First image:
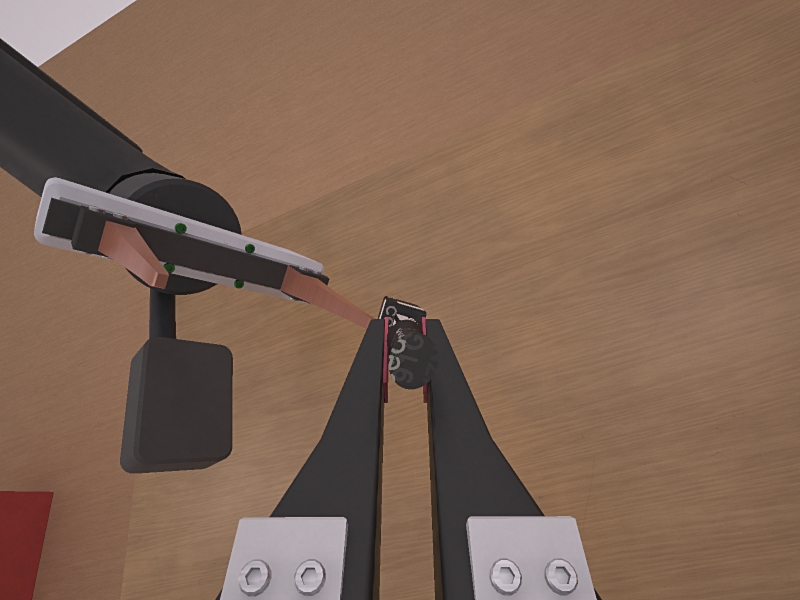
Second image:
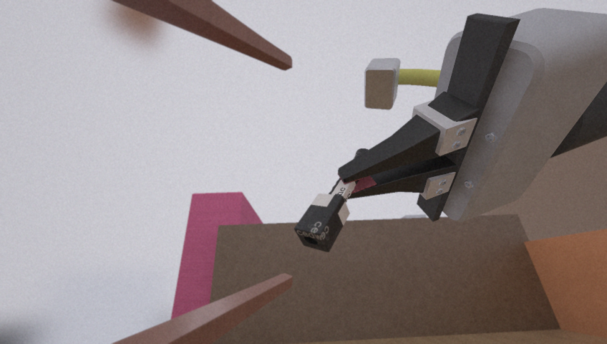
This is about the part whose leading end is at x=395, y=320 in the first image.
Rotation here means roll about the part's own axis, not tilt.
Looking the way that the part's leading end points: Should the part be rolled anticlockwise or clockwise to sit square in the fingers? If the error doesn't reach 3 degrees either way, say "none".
anticlockwise
